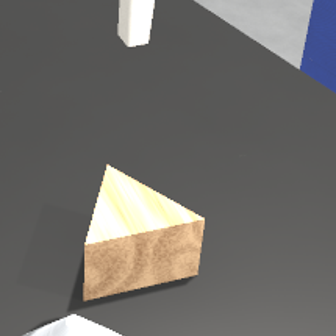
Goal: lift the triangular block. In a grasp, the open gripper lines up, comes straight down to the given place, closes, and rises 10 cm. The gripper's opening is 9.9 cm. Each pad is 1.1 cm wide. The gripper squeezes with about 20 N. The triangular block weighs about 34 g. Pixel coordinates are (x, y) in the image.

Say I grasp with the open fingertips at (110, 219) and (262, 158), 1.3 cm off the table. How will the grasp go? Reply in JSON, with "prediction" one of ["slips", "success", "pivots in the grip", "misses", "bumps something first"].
{"prediction": "bumps something first"}
